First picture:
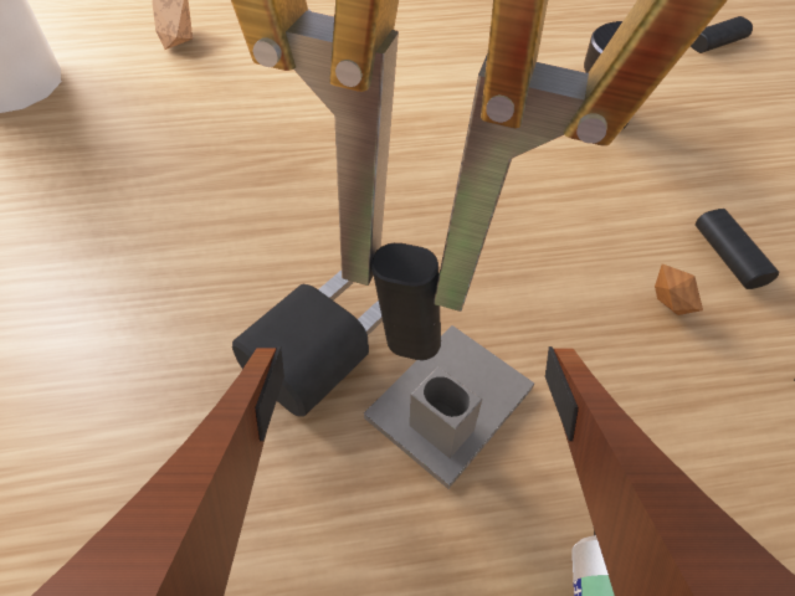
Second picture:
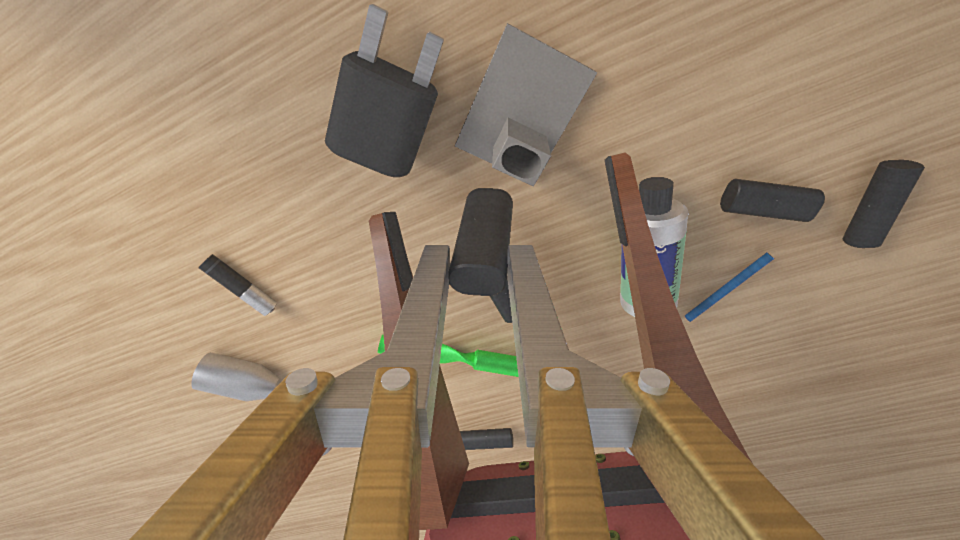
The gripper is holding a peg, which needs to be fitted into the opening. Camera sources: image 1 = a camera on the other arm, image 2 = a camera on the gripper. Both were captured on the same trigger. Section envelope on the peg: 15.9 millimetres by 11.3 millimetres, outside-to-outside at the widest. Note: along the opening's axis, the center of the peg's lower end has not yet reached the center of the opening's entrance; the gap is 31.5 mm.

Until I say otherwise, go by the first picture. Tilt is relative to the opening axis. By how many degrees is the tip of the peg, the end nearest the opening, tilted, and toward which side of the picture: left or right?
4° to the right
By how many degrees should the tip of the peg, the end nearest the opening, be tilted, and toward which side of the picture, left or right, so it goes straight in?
4° to the left
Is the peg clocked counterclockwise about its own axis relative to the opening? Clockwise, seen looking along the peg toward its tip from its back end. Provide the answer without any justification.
Yes
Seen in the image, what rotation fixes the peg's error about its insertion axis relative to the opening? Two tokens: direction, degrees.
clockwise 25
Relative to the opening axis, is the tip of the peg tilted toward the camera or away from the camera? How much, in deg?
Away, 5 degrees
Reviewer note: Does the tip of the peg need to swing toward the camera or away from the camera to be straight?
The tip needs to swing 5° toward the camera.
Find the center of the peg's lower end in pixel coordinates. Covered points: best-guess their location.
[413, 341]
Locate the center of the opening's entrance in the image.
[446, 396]
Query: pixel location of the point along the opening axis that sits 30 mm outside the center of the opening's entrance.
[453, 348]
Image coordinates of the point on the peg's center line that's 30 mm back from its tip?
[407, 285]
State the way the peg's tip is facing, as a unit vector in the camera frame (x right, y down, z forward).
[0.07, 0.52, 0.85]
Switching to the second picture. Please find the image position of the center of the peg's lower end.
[489, 201]
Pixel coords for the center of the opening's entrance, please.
[521, 162]
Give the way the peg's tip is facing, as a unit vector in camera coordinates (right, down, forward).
[0.10, -0.66, 0.75]
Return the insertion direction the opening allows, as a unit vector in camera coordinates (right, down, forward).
[0.05, -0.58, 0.82]
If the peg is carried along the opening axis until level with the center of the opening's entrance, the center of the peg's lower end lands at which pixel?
[492, 166]
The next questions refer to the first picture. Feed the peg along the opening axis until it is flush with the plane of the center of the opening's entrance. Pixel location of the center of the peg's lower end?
[411, 392]
